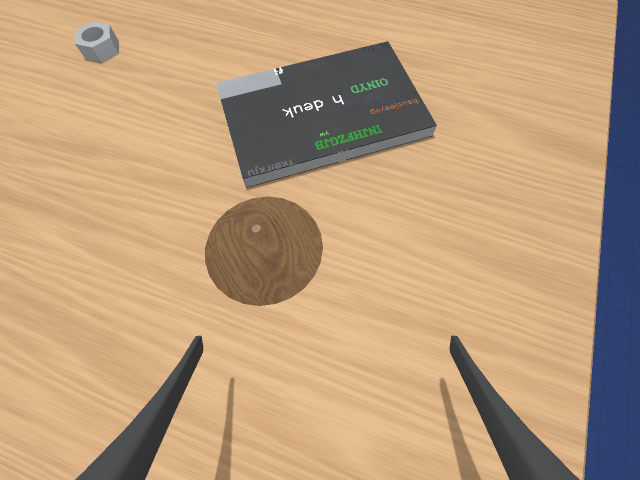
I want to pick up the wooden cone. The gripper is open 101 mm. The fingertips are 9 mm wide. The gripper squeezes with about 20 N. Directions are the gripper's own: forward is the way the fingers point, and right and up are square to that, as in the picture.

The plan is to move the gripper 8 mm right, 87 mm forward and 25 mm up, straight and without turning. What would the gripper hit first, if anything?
The wooden cone
